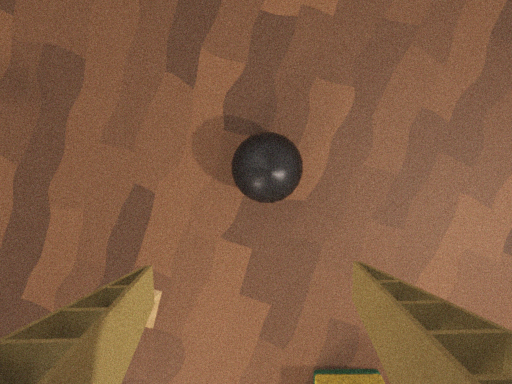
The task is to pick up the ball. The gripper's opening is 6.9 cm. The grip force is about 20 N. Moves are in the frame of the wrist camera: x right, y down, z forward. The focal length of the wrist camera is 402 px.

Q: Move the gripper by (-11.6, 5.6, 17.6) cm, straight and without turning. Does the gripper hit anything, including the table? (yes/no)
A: no
